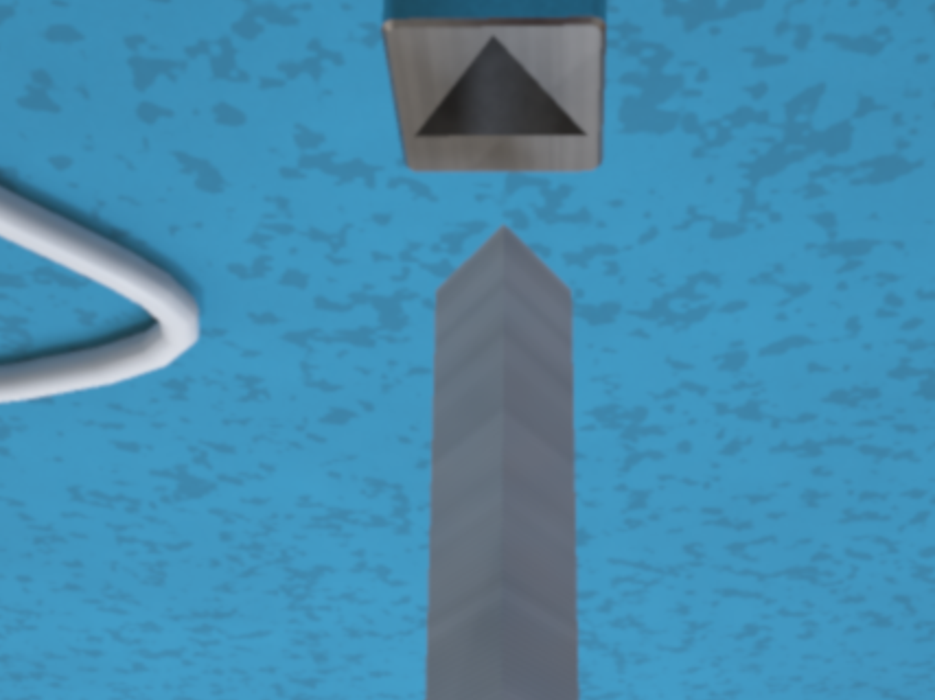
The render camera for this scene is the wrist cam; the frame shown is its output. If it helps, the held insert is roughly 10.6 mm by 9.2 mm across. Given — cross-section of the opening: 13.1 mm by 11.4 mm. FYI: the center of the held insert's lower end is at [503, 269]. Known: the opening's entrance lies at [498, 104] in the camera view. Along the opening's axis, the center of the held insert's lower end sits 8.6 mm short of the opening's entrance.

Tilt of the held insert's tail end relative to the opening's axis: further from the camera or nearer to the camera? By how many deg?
Nearer, 1°
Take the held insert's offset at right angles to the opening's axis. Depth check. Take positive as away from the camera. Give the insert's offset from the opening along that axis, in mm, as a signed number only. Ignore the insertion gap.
+8.8
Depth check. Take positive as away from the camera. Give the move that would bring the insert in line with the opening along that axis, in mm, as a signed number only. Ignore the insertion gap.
-8.8
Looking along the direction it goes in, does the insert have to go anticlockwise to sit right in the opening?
Yes
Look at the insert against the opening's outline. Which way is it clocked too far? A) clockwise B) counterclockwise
A
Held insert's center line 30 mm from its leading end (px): [502, 644]
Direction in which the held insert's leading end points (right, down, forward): [0.02, -0.91, 0.41]
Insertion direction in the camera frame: [0.04, -0.92, 0.40]
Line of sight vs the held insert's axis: 58°
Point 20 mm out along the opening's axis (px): [489, 344]
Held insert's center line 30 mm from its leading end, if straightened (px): [490, 645]
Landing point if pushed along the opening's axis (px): [506, 175]
